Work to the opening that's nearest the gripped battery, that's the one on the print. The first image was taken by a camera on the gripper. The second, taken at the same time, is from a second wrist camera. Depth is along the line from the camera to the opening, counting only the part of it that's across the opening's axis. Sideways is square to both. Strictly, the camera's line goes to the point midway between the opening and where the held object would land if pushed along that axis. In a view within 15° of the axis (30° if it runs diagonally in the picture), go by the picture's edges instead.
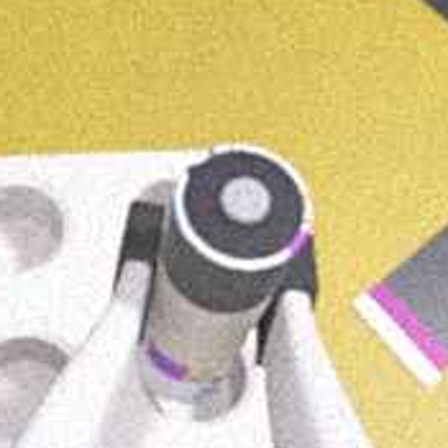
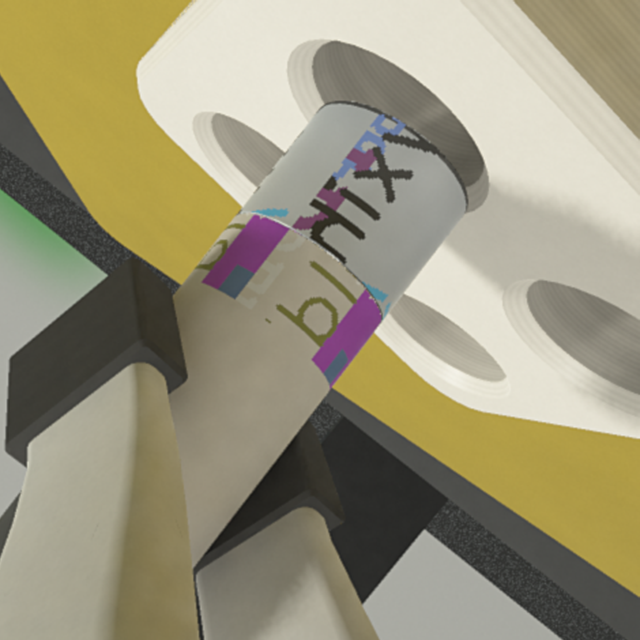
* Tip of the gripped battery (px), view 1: (182, 359)
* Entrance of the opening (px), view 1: (198, 369)
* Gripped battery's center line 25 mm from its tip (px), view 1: (200, 314)
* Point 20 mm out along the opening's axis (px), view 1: (218, 334)
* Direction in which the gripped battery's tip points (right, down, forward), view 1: [-0.20, 0.39, 0.90]
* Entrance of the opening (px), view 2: (383, 131)
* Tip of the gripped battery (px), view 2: (391, 160)
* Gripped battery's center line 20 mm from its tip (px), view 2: (273, 313)
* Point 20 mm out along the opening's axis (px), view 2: (255, 283)
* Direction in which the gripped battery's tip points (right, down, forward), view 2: [0.61, -0.79, 0.05]
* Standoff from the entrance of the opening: 0.5 mm
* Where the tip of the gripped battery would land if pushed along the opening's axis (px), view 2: (394, 157)
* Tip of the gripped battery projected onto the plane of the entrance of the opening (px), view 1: (181, 360)

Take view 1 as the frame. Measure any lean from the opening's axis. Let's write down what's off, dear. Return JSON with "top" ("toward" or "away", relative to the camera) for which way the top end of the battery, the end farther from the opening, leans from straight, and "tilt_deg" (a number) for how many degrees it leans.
{"top": "toward", "tilt_deg": 2}

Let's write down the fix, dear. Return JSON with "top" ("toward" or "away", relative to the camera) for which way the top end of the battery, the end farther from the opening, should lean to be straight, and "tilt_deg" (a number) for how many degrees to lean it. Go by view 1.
{"top": "away", "tilt_deg": 2}

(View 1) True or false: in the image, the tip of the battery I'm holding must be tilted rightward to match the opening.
False

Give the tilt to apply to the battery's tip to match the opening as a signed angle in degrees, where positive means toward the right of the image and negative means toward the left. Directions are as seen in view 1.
-2°

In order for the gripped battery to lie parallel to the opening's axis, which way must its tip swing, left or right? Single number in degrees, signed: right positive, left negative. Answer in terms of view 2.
2

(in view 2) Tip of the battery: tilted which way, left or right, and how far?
2° to the left
